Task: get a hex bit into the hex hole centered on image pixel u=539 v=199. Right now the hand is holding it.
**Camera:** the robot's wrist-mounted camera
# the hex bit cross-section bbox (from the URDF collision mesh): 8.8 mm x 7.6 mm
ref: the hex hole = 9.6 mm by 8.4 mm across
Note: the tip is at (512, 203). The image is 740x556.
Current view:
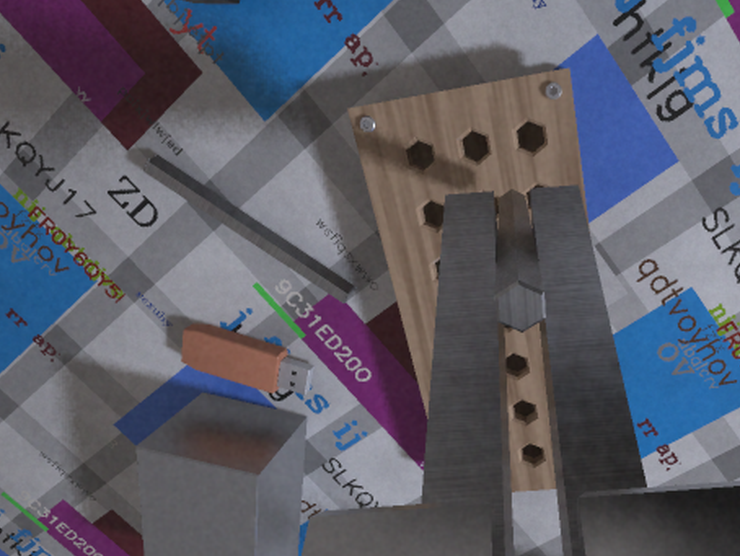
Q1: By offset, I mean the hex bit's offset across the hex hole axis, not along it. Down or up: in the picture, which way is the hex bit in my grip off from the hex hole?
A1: up
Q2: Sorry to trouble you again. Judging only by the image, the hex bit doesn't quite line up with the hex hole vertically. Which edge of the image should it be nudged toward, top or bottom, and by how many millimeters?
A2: Bottom, 0.9 mm
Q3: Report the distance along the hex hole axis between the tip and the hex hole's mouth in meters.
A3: Unclear from nearly end-on: roughly 0.0080 to 0.0270 m. A side view would help.
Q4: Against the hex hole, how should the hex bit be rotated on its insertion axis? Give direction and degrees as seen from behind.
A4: Anticlockwise 5°
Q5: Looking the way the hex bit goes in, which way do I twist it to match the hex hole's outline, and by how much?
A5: Counterclockwise, 5°
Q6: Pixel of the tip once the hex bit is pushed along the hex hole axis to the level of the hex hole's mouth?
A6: (516, 196)
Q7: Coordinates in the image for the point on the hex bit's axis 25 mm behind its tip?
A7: (514, 222)
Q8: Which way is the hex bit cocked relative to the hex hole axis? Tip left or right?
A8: Left
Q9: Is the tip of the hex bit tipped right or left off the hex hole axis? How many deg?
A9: 7° left
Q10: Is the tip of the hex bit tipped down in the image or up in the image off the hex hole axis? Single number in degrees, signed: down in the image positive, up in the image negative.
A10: 0
